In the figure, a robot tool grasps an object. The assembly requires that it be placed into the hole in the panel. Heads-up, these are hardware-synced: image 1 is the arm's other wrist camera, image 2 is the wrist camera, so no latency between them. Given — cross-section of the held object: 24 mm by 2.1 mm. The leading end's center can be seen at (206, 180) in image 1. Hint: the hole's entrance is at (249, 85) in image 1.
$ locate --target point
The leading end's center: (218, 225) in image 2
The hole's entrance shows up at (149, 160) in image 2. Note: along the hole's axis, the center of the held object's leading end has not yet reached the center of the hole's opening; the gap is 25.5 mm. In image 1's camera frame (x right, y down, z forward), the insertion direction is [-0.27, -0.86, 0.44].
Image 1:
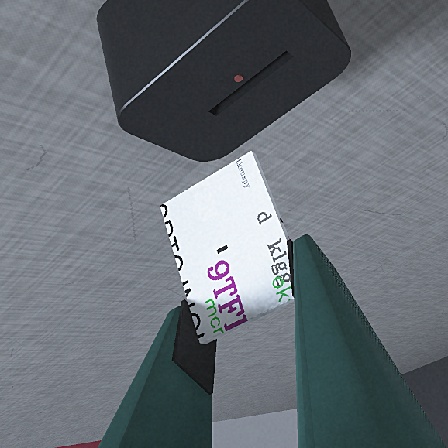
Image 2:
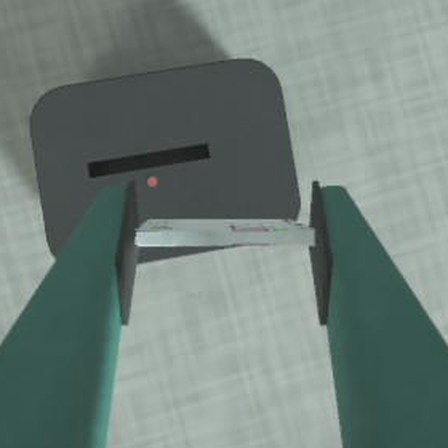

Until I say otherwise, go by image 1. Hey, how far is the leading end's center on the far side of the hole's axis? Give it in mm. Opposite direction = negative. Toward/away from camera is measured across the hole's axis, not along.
-6.1
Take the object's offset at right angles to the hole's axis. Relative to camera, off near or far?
Near
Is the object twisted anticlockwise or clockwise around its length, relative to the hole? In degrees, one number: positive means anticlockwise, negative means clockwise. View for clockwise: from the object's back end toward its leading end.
-9
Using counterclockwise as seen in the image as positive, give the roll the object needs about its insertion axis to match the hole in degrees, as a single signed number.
9
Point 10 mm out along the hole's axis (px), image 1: (261, 117)
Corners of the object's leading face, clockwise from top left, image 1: (159, 205), (251, 150), (255, 153), (165, 207)
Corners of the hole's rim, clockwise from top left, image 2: (87, 162), (207, 143), (210, 158), (89, 178)
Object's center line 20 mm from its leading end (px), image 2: (222, 232)
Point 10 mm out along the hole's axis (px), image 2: (147, 160)
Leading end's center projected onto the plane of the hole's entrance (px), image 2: (210, 215)
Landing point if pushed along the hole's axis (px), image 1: (180, 89)
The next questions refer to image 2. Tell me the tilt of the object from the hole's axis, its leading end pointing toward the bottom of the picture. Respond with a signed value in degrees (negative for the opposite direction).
1
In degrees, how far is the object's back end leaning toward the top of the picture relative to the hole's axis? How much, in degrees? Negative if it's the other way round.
1
